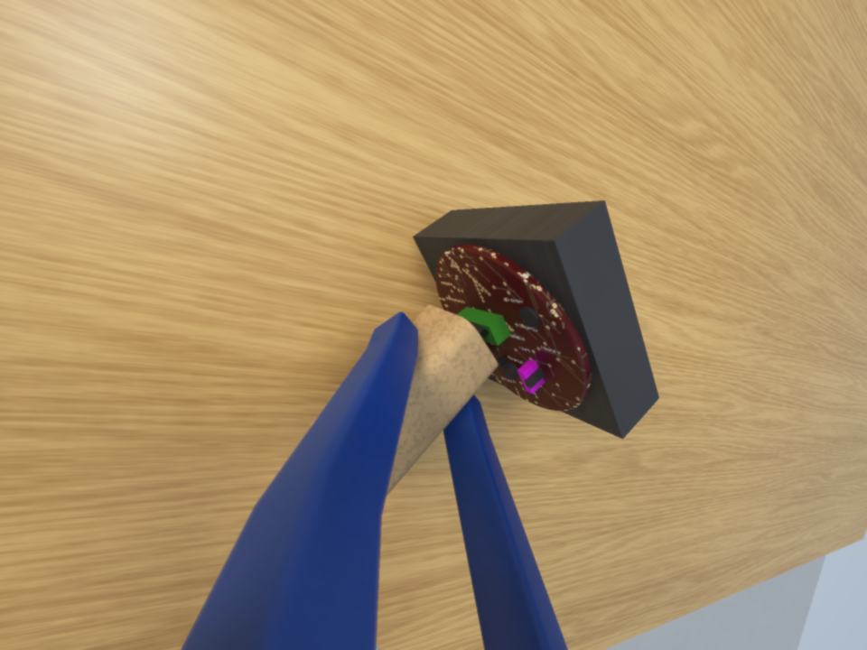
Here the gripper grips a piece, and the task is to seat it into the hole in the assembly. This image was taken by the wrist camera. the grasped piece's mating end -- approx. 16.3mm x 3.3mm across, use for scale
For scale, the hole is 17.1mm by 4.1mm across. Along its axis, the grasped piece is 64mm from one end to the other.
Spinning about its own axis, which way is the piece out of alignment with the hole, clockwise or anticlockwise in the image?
It's out clockwise.

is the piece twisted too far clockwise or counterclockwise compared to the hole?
clockwise

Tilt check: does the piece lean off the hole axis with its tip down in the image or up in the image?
Up

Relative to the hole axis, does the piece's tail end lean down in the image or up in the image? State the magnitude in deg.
Down, 8°

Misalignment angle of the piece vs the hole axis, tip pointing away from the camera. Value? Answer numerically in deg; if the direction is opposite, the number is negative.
-5

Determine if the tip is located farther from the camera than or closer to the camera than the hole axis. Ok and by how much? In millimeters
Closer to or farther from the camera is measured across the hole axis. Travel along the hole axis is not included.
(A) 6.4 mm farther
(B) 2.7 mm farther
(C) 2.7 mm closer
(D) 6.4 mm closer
C

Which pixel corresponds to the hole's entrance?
(475, 330)

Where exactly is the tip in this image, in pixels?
(471, 324)

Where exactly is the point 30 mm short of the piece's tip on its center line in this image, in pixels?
(416, 385)

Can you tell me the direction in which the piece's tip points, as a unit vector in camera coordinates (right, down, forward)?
[0.66, -0.70, 0.26]

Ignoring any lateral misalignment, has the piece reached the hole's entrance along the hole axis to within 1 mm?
Yes

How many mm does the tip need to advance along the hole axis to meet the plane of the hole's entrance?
0.6 mm

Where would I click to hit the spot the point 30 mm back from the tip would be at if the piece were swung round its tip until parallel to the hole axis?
(409, 375)

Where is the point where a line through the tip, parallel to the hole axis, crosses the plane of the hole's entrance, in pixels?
(473, 323)
